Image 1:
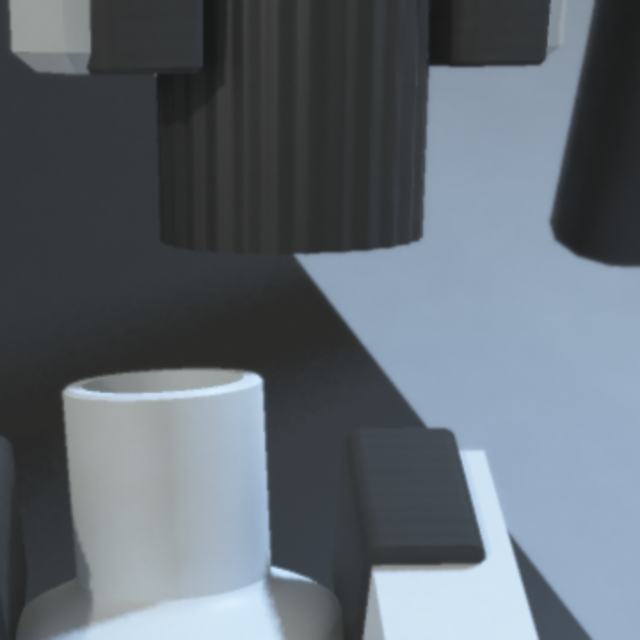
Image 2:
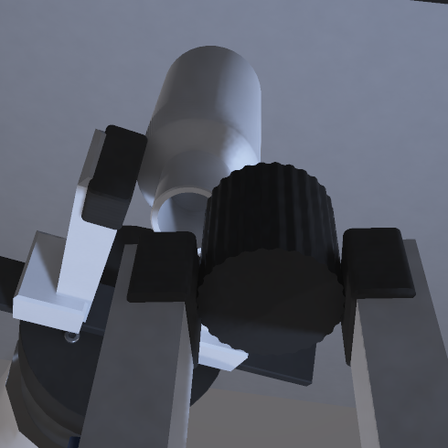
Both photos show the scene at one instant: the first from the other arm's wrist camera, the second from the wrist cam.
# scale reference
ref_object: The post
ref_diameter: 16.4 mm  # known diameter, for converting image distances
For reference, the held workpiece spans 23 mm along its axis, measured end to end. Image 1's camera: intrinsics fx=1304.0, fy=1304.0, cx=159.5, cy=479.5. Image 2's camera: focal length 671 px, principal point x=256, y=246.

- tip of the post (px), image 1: x=162, y=381
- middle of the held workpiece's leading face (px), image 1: x=290, y=237
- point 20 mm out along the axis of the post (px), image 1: x=147, y=130
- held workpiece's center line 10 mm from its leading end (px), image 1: x=291, y=122
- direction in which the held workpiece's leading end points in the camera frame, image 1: [0.02, 0.95, 0.30]
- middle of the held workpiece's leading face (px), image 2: x=269, y=216
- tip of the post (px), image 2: x=190, y=221
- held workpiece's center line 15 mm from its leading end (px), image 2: x=270, y=270
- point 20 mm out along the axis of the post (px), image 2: x=180, y=279
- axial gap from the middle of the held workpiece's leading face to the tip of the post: 10.7 mm
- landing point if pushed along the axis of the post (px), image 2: x=268, y=188
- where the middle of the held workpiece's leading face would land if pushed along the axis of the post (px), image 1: x=294, y=356
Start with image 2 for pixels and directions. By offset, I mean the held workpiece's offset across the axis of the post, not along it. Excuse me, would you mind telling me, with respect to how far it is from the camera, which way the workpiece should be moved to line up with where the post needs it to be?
Farther from the camera
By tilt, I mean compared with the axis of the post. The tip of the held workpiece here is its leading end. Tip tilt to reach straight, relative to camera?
6° away from the camera.
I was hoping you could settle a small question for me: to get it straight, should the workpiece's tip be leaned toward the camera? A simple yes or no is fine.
No
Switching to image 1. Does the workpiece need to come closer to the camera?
Yes.
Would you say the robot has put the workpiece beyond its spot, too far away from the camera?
Yes
